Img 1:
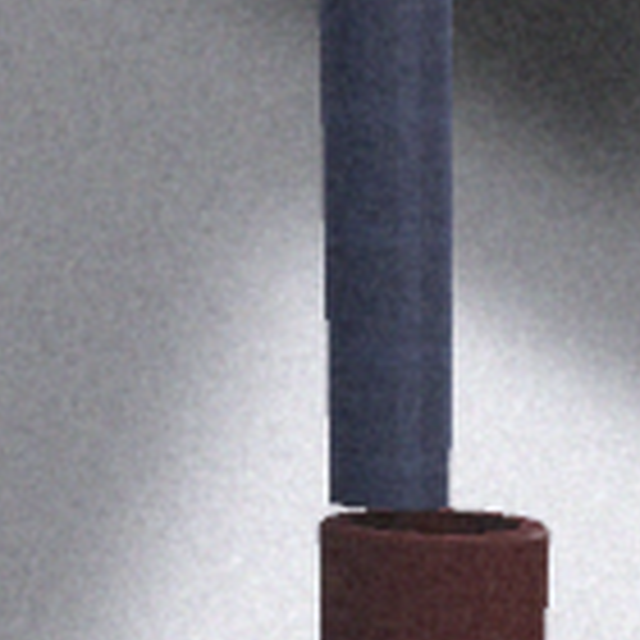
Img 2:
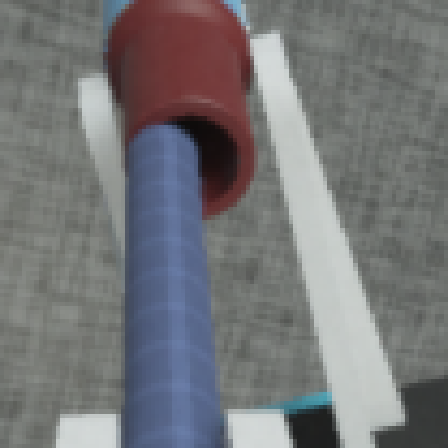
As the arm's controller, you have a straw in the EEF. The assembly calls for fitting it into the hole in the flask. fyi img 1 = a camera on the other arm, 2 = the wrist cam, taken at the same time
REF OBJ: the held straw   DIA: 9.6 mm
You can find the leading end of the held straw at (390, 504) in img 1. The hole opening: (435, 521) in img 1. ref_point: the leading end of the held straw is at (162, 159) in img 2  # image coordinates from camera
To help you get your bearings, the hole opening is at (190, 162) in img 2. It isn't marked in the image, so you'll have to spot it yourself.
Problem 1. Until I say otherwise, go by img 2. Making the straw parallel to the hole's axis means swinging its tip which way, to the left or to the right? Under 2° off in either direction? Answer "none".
none

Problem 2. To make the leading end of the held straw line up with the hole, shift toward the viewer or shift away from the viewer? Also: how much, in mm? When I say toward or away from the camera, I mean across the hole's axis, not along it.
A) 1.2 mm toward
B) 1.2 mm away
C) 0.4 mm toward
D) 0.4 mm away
B

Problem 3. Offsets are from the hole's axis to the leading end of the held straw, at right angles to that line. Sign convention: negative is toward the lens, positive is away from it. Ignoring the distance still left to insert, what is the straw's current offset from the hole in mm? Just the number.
-1.2

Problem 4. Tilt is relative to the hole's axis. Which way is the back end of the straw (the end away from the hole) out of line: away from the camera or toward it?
Toward it

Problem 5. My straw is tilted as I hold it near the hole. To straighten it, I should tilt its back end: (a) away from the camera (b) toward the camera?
a

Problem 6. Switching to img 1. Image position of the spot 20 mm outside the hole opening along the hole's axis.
(437, 240)

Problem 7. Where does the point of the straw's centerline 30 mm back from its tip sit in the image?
(386, 71)

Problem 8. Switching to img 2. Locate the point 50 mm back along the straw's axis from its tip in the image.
(168, 343)

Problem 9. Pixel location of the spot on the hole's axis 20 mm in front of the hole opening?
(198, 231)

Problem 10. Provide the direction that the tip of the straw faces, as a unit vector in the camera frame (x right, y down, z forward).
[-0.10, -0.56, 0.82]

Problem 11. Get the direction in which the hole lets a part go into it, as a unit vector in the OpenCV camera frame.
[-0.12, -0.60, 0.79]

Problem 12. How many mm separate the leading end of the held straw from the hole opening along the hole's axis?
1.0 mm

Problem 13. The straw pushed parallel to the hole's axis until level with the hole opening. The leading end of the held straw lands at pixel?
(161, 156)

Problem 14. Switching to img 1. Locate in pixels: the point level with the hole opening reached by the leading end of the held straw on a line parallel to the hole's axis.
(390, 517)

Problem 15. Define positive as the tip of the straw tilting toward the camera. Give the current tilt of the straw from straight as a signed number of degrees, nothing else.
3

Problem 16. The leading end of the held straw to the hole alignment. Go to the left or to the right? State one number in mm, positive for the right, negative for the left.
3.5

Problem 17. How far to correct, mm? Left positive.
-3.5 mm
